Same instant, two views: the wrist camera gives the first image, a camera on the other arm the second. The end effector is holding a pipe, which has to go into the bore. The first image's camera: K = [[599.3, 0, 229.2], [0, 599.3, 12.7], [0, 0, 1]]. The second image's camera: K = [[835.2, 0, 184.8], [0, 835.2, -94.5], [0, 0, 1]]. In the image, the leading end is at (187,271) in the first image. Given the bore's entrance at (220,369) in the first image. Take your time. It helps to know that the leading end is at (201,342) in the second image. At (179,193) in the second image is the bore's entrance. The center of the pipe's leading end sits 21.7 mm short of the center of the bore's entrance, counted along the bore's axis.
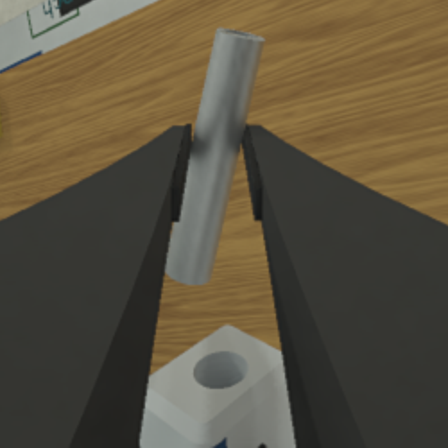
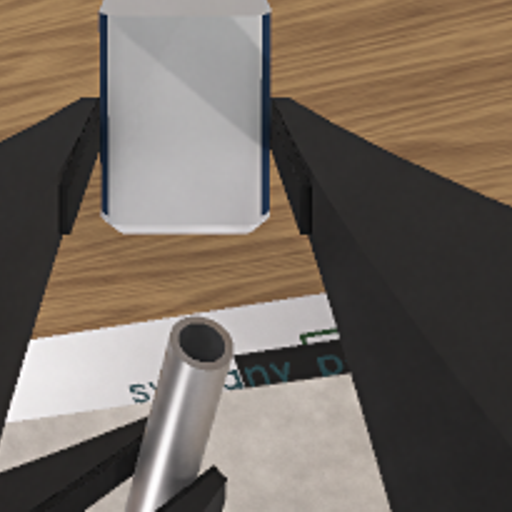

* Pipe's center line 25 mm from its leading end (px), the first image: (213,155)
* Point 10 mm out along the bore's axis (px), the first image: (216,323)
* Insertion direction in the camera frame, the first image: [0.09, 0.99, 0.08]
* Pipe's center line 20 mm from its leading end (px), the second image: (175,440)
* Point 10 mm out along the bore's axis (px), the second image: (179,256)
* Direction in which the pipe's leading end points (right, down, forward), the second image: [0.20, -0.93, -0.31]
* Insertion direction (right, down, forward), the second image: [0.00, -1.00, -0.09]
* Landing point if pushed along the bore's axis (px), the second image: (202,203)
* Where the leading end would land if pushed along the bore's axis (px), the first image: (197,371)
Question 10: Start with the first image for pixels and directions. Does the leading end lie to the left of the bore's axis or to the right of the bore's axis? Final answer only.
Left
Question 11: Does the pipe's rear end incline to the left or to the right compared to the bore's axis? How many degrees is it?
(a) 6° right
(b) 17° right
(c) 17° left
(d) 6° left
b
